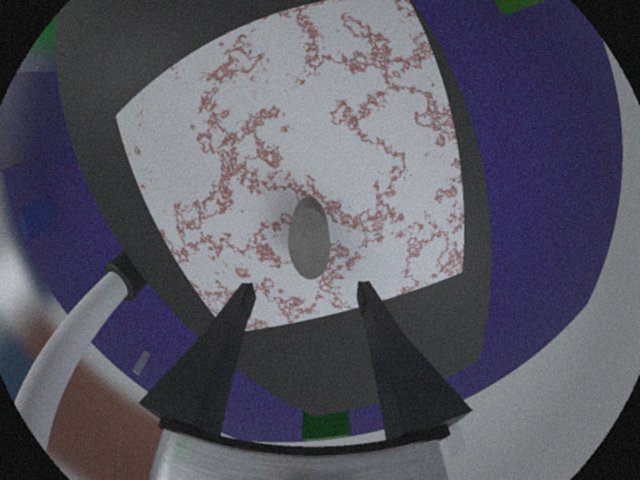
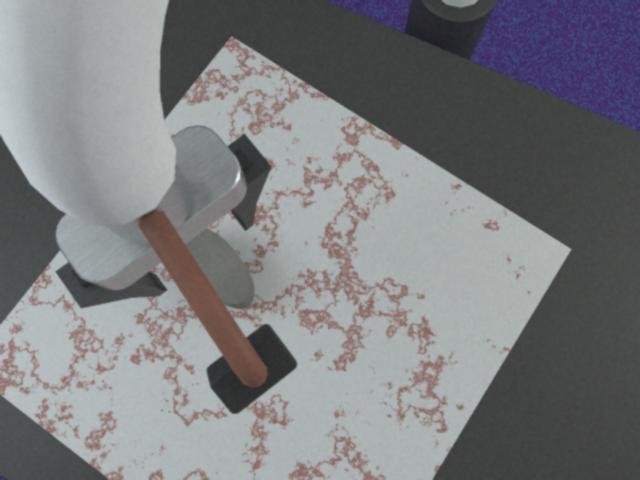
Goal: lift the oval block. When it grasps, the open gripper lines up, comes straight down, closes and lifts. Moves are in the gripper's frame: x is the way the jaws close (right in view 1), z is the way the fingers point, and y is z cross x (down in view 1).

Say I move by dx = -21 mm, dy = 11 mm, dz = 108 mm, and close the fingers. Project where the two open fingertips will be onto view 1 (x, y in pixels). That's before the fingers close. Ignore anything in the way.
(261, 239) and (323, 238)

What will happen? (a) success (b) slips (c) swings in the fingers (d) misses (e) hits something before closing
e
